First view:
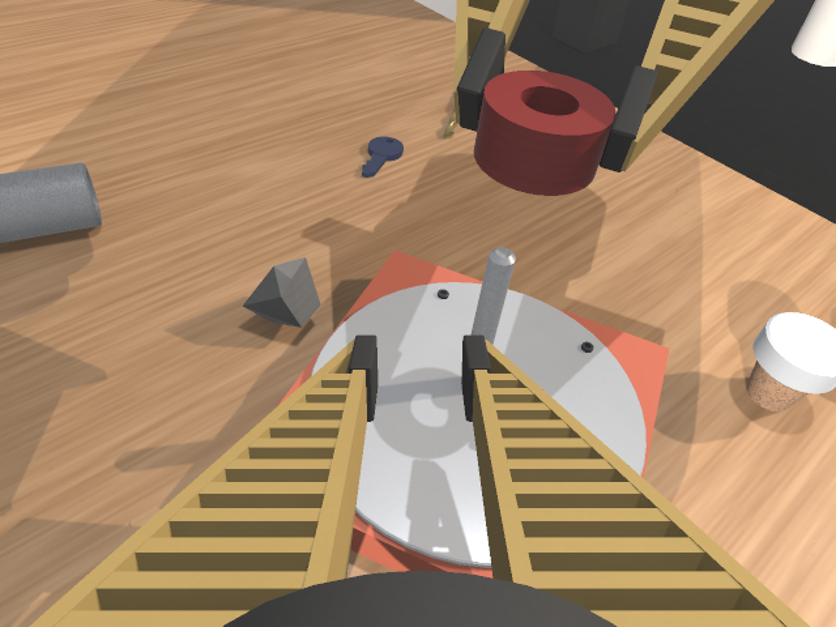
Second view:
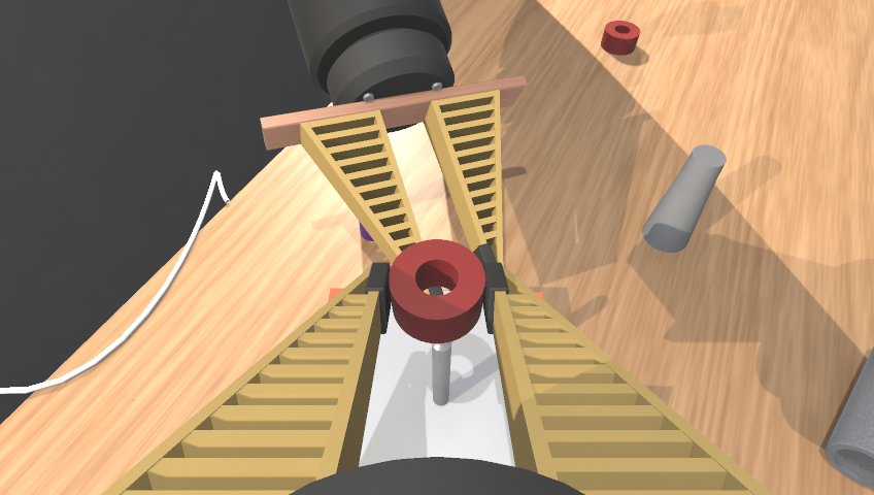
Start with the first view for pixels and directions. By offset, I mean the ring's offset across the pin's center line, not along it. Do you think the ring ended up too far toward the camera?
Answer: No
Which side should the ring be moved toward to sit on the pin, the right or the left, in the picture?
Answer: left
